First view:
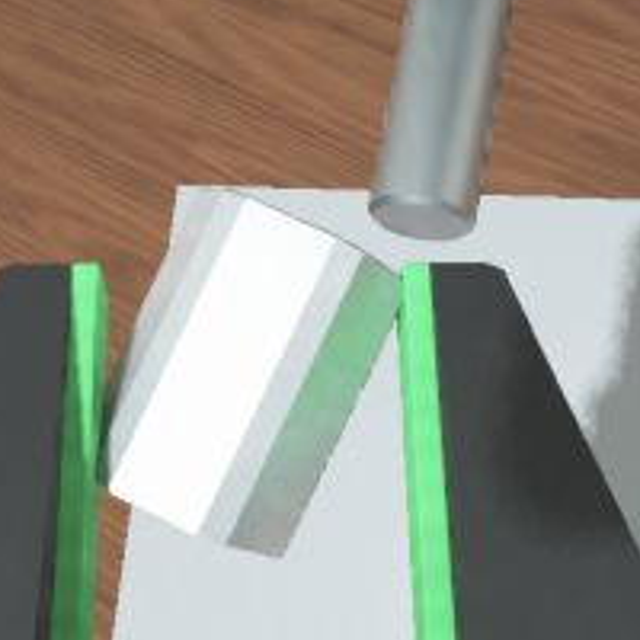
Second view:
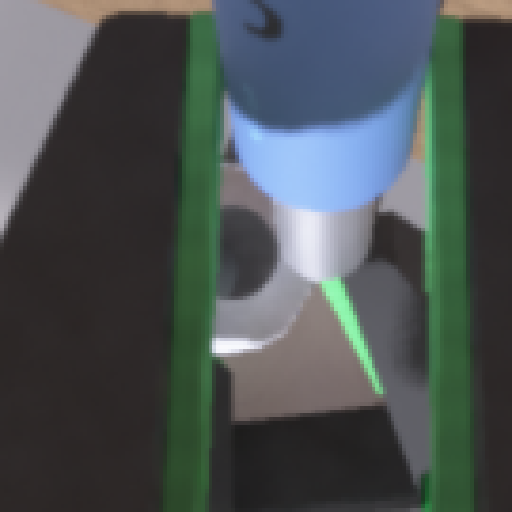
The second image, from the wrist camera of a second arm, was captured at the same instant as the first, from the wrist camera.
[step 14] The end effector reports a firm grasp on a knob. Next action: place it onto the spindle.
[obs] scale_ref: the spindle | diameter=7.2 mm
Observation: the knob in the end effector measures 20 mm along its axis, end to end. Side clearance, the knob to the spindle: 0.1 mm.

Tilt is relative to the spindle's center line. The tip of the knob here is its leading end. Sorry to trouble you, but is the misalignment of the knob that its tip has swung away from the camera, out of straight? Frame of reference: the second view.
No
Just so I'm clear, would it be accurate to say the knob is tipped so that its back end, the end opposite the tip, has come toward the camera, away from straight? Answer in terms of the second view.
No
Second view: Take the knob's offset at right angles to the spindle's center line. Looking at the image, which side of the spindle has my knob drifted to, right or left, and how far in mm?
Left, 7.3 mm
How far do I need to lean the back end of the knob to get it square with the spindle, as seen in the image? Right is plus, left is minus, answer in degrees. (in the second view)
14°
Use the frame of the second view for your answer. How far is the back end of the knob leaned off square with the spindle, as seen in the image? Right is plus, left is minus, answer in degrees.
-14°
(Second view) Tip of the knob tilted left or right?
Right
